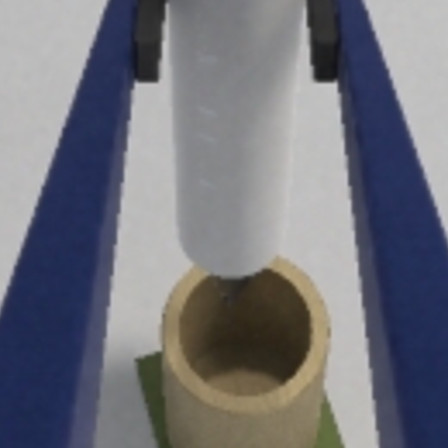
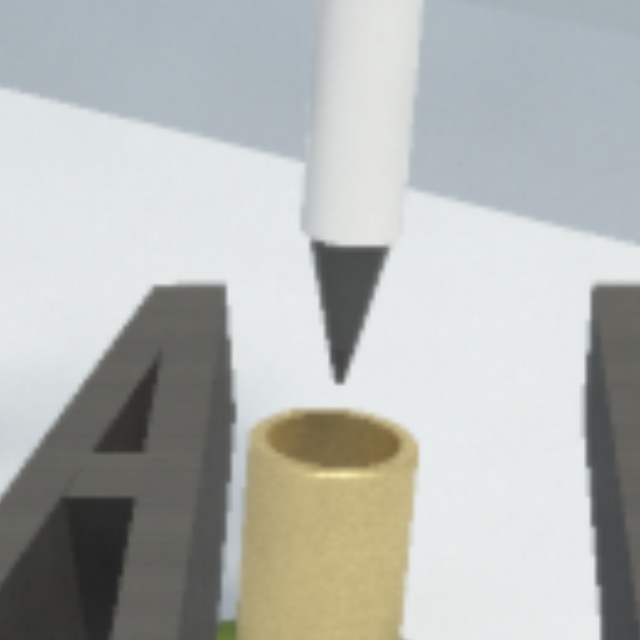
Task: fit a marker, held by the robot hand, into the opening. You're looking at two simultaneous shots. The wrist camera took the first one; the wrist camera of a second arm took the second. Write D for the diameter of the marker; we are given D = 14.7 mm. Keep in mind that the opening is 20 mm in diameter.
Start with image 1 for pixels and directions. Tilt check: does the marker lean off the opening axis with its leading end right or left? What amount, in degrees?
0°
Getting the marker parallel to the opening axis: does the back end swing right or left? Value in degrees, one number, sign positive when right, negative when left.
0
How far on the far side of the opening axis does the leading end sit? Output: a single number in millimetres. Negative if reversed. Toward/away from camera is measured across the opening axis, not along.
0.7
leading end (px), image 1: (230, 299)
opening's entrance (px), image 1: (245, 328)
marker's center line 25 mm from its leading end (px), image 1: (231, 219)
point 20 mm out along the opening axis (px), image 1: (247, 268)
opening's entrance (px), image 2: (334, 439)
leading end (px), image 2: (339, 382)
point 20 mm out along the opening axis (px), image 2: (344, 312)
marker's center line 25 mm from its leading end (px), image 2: (352, 220)
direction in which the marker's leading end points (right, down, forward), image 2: [-0.09, 0.95, 0.31]
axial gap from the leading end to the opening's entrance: 8.2 mm
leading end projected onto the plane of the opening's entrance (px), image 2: (335, 433)
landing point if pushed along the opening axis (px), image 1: (230, 323)
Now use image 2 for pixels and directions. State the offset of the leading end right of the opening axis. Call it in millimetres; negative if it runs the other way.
0.0
